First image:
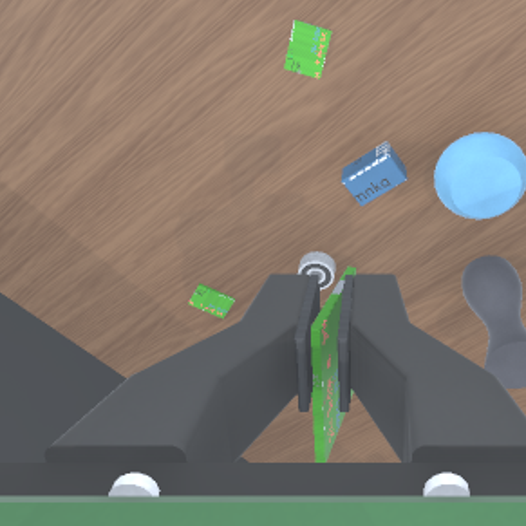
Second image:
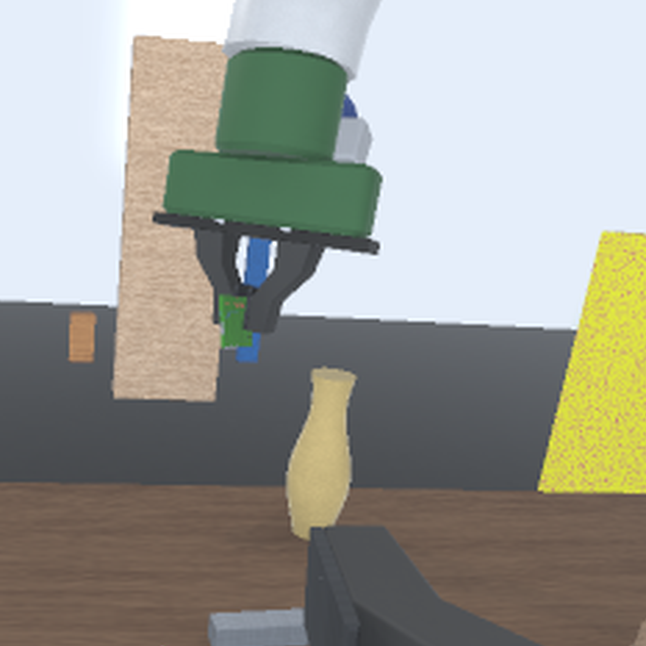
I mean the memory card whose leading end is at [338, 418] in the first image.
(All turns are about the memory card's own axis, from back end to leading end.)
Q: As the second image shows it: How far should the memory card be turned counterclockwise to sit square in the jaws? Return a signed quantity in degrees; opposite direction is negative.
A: -14
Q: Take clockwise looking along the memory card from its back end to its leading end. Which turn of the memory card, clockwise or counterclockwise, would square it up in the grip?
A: Counterclockwise
